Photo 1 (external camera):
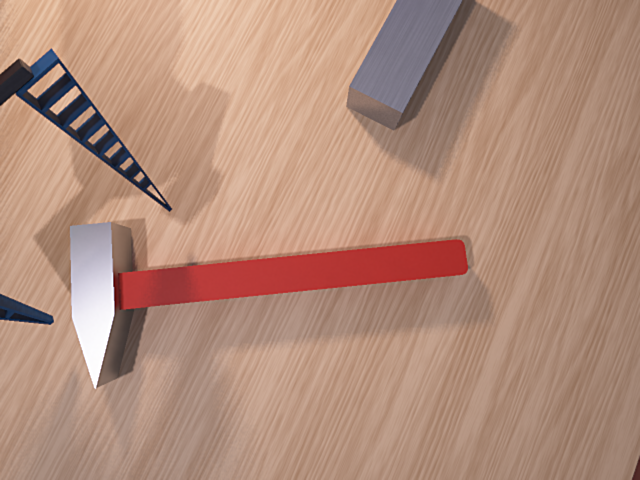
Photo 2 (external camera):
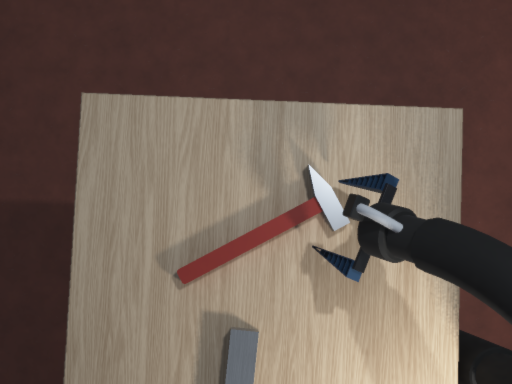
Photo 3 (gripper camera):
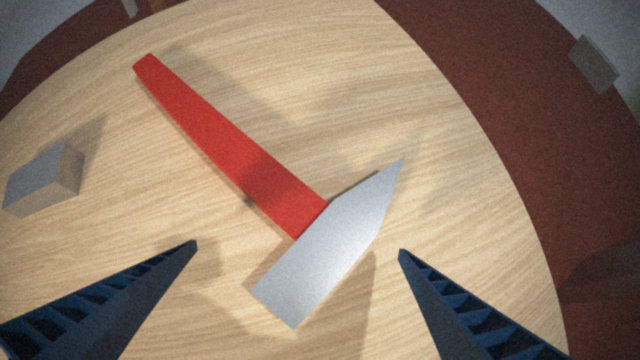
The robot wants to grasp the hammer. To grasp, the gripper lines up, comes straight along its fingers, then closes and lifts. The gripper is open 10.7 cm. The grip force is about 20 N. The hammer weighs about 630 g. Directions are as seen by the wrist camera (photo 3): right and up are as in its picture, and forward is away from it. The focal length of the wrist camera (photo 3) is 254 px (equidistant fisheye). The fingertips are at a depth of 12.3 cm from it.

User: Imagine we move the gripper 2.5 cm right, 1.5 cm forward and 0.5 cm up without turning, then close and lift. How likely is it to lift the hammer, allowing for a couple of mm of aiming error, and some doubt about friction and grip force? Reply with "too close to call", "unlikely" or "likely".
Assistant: too close to call

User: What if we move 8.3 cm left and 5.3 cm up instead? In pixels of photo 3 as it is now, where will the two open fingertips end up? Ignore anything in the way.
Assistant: (97, 153) and (236, 150)

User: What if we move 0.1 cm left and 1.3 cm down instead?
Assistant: (197, 267) and (395, 277)
